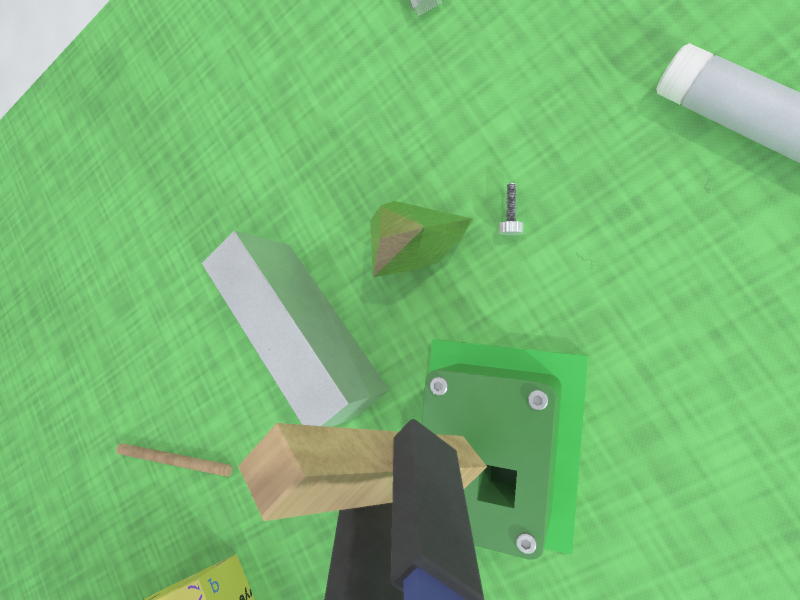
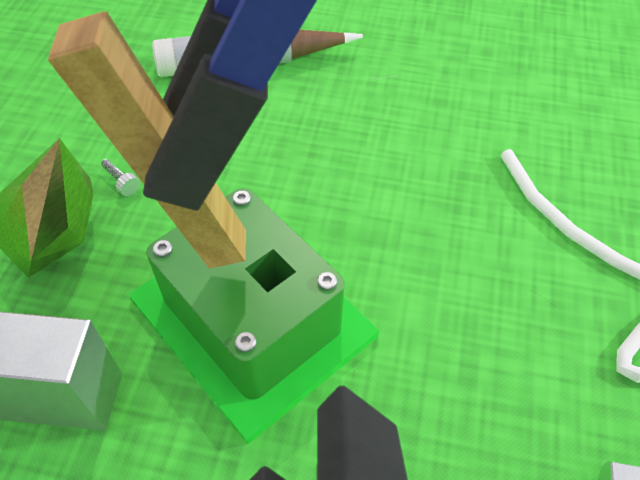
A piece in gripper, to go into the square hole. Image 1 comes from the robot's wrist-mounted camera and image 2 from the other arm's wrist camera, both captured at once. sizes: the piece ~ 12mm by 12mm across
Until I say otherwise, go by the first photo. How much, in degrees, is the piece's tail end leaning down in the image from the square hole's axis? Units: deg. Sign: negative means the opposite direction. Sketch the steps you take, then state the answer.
Tip at (462, 463)
50 mm back along its center line: (374, 467)
If it were straight, that would be at (409, 520)
The difference has a component of 46.0 px up in the image
At about 4.4 px/mm, that's 46.0 / 4.4 = 10.5 mm
Its tail end leans asin(10.5 / 50) = 12° that way, so its tip points down in the image
=> -12
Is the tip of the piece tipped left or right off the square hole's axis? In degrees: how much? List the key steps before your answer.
Tip at (462, 463)
50 mm back along its center line: (374, 467)
If it were straight, that would be at (409, 520)
The difference has a component of 38.1 px left
At about 4.05 px/mm, that's 38.1 / 4.05 = 9.4 mm
Its tail end leans asin(9.4 / 50) = 11° that way, so its tip points right
=> 11 degrees right
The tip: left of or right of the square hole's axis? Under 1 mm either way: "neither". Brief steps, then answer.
Tip at (462, 463), square hole at (496, 485)
Gap along the axis ≈ 11.4 mm
Pushed straight in, it lands at (470, 455)
Its miss has a component of 25.9 px left
Scale that way ≈ 2.98 px/mm
Offset = 25.9 / 2.98 = 8.7 mm
=> Left
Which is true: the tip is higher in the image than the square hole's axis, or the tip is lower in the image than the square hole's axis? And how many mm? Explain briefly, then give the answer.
Tip at (462, 463), square hole at (496, 485)
Gap along the axis ≈ 11.4 mm
Pushed straight in, it lands at (470, 455)
Its miss has a component of 27.8 px up in the image
Scale that way ≈ 3.03 px/mm
Offset = 27.8 / 3.03 = 9.2 mm
=> 9.2 mm higher
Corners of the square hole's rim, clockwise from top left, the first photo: (480, 463), (517, 470), (514, 508), (476, 500)
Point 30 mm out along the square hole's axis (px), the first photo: (477, 517)
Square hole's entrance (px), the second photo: (270, 270)
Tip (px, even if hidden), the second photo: (228, 250)
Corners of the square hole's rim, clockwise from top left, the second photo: (244, 268), (273, 248), (296, 271), (267, 292)
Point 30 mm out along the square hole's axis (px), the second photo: (264, 215)
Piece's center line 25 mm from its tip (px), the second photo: (195, 202)
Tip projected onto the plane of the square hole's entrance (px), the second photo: (232, 270)
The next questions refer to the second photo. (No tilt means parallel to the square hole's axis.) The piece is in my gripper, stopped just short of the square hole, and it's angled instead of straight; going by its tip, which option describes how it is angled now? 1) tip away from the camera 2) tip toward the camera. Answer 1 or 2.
2
